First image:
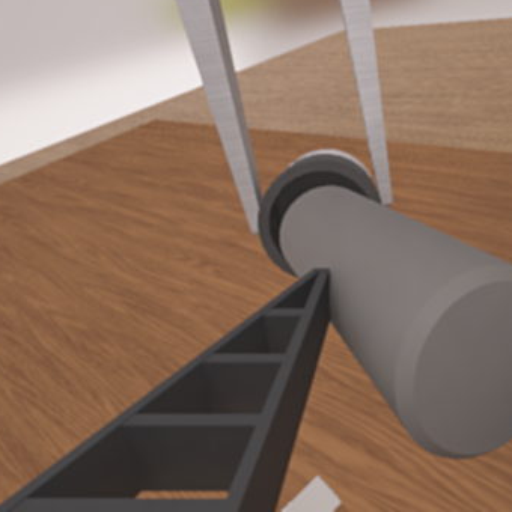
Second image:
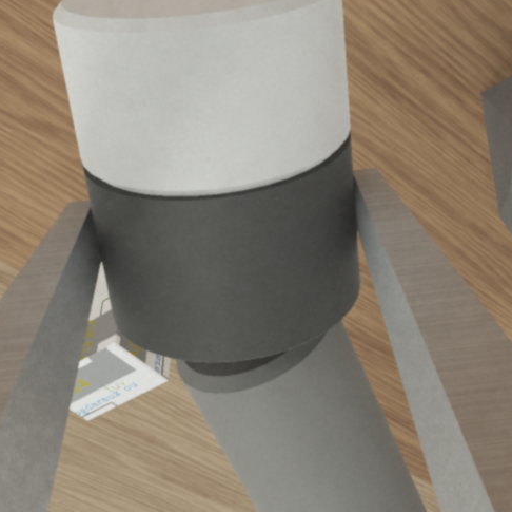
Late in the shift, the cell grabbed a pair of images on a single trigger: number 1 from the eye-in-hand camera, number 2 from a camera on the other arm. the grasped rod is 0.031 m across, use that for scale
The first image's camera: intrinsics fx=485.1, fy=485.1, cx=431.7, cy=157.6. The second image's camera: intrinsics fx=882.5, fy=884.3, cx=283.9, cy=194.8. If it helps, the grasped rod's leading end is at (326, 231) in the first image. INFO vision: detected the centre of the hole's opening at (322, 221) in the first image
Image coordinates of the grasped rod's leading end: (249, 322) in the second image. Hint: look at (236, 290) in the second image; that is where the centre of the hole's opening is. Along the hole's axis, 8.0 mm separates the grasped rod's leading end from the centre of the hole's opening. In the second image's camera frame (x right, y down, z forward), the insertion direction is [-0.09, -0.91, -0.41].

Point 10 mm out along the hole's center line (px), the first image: (321, 228)
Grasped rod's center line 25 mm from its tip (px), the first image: (349, 250)
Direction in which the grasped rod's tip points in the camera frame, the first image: [-0.45, -0.08, 0.89]
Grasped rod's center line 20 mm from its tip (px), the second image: (289, 401)
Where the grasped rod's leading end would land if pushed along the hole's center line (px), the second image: (244, 284)
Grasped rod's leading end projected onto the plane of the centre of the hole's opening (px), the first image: (327, 226)
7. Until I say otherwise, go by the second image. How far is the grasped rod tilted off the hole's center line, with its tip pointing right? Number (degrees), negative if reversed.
-16.5
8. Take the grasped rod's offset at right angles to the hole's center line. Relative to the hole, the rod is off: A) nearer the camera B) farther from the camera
B
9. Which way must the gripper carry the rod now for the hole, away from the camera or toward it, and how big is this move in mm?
Toward the camera, 1.9 mm.
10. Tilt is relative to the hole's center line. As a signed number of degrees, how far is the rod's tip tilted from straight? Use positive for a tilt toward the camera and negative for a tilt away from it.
+2.5°
